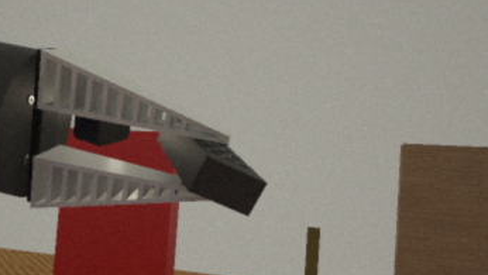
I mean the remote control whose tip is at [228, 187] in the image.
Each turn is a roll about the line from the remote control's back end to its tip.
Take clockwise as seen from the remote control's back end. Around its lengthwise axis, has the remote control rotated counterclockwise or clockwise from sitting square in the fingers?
counterclockwise
